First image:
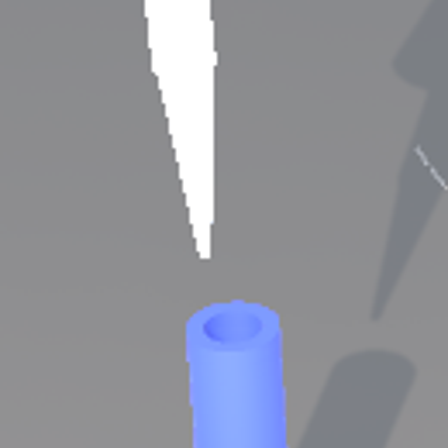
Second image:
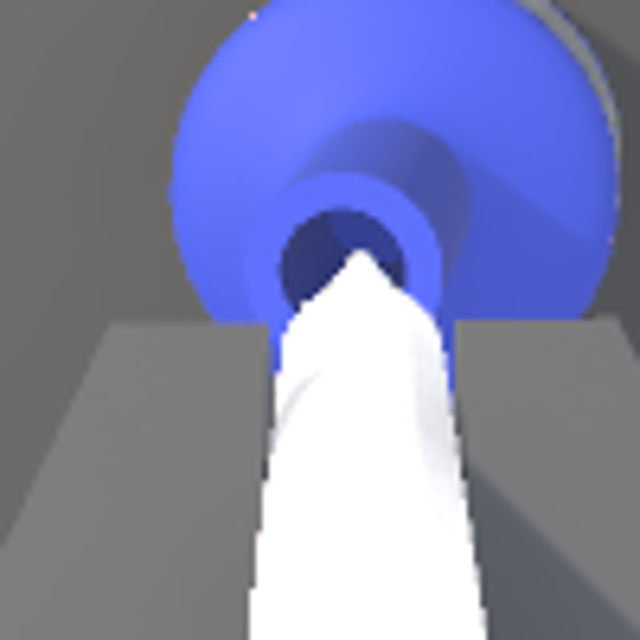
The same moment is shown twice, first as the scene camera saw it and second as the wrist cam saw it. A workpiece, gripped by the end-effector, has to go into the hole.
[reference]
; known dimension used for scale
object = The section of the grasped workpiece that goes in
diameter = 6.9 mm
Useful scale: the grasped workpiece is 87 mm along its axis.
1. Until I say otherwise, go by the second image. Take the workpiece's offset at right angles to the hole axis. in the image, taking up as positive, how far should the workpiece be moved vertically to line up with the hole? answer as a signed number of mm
-2 mm
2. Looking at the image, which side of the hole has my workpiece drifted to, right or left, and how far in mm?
Right, 2 mm
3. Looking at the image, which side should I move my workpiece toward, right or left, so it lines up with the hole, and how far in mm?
Left, 2 mm
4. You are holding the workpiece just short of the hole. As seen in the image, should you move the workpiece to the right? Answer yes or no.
No
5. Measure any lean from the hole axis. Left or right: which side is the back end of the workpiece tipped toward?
Right
